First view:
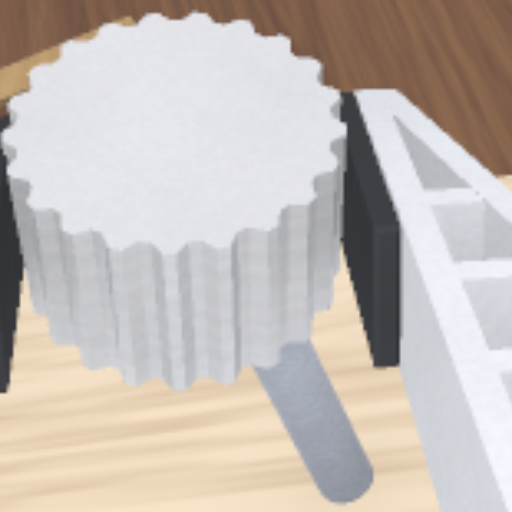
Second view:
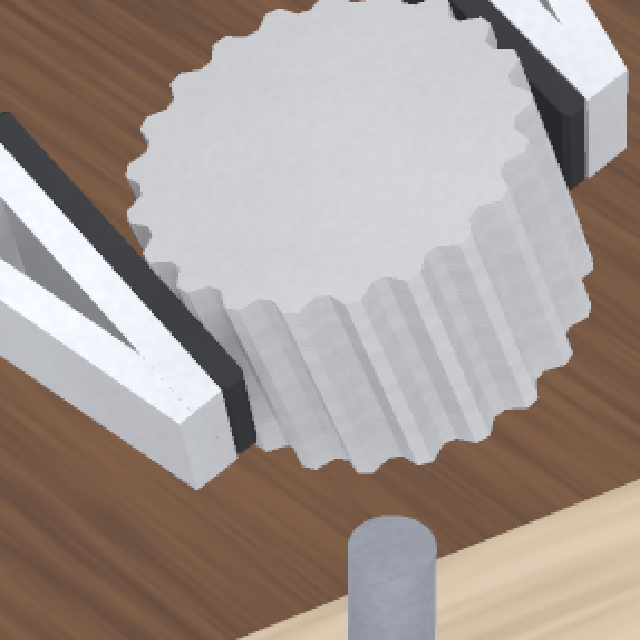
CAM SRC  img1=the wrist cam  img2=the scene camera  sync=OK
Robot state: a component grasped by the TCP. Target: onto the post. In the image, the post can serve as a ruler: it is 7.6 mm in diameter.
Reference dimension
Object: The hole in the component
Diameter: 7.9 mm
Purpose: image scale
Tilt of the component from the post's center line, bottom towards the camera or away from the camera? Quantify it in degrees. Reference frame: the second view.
Away, 8°

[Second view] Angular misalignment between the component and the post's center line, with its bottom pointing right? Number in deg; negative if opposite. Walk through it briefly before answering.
Bottom at x=397, y=308
20 mm back along its center line: x=329, y=153
If it were straight, that would be at x=398, y=121
The difference has a component of 69.0 px left
At about 12.58 px/mm, that's 69.0 / 12.58 = 5.5 mm
Its back end leans asin(5.5 / 20) = 16° that way, so its bottom points right
Answer: 16

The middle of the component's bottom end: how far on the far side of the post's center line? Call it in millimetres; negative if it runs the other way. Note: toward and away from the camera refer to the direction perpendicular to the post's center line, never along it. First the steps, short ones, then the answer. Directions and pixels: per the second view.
The second view: bottom at x=397, y=308, post at x=392, y=546
The first view: bottom at x=182, y=262, post at x=275, y=342
Let g be the gap along the axis, d the offset away from the second view's camera, and s the offset to the right in the second view
s ≈ 0.4 mm
In the second view it looks 19.7 mm out along the axis: 0.7 g + 0.71 d = 19.7
In the first view it looks 12.1 mm out along the axis: 0.67 g - 0.45 d + 0.59 s = 12.1
Solving: g = 21.9 mm, d = 6.2 mm
Answer: 6.2
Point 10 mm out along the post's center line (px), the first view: x=248, y=290
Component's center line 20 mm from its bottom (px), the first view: x=173, y=130
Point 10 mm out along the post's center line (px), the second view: x=392, y=462
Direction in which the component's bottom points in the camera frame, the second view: [0.26, 0.63, 0.73]
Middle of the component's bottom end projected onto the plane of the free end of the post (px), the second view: x=396, y=497
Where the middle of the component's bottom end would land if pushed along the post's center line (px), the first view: x=247, y=381

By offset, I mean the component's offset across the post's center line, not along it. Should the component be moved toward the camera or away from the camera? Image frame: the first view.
away from the camera

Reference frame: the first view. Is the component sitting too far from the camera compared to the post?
No

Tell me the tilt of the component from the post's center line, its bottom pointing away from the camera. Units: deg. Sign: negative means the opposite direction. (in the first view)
8

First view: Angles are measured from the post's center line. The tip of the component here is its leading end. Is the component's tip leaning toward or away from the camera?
It's leaning away from the camera.
